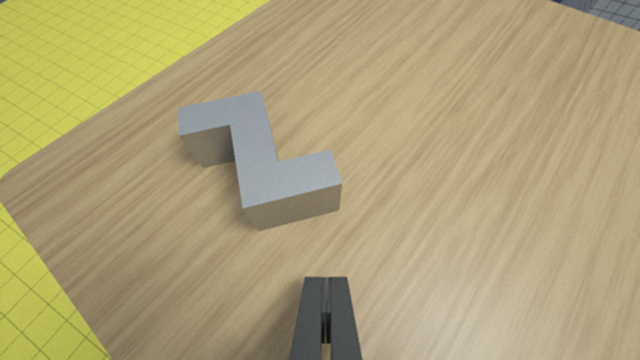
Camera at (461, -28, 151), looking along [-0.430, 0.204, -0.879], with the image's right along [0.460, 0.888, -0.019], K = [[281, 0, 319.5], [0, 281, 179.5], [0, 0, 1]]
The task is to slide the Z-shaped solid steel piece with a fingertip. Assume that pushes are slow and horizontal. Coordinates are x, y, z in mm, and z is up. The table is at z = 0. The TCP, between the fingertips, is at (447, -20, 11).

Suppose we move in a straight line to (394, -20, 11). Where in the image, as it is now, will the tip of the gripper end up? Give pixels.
(280, 201)

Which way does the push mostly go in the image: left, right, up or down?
up

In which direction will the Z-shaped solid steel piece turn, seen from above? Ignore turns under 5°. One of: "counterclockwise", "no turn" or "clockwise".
no turn
